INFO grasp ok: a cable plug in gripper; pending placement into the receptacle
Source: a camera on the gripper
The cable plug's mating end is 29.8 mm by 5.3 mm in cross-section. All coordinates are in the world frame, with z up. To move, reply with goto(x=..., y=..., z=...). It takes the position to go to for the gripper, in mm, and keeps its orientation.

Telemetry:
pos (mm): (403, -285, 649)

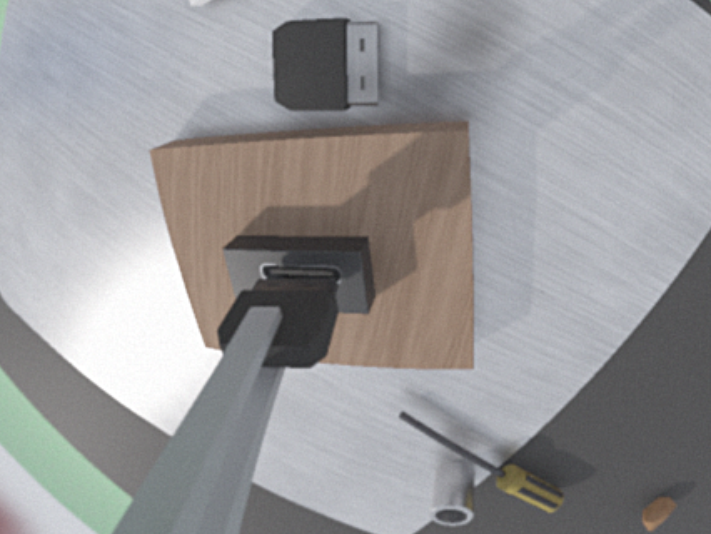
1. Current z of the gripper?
649 mm
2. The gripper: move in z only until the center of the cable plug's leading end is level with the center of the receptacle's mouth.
goto(x=403, y=-285, z=644)
